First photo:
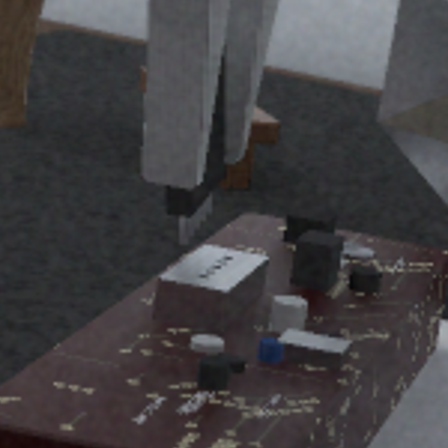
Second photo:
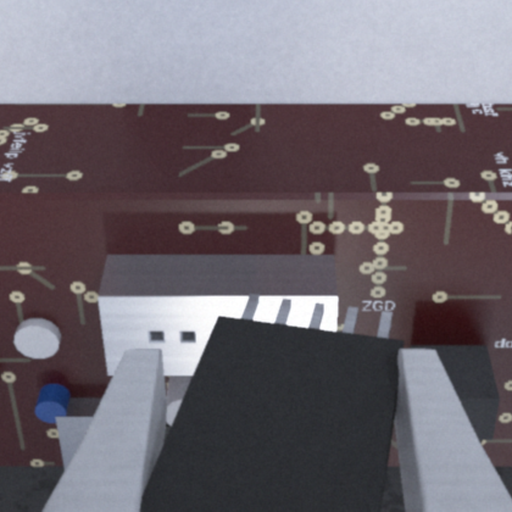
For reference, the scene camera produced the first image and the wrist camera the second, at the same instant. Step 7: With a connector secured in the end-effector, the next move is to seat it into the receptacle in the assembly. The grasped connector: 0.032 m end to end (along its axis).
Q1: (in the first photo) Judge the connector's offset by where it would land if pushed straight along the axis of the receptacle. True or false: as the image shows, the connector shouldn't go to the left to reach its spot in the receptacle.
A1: True
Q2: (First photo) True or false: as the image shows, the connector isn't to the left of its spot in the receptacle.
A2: False
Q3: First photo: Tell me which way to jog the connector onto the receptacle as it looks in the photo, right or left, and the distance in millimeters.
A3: Right, 4.2 millimeters
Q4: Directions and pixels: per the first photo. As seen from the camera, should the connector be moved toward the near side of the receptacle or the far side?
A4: near
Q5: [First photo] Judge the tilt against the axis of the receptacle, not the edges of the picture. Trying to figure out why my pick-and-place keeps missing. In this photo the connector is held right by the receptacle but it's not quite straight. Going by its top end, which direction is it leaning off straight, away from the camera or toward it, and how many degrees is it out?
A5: Toward the camera, 10°
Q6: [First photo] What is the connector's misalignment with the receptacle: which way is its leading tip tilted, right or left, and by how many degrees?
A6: Right, 7 degrees
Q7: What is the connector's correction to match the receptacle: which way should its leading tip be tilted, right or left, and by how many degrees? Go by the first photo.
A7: Left, 7 degrees
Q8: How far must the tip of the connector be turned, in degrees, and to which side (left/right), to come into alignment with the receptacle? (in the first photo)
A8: 7 degrees, left
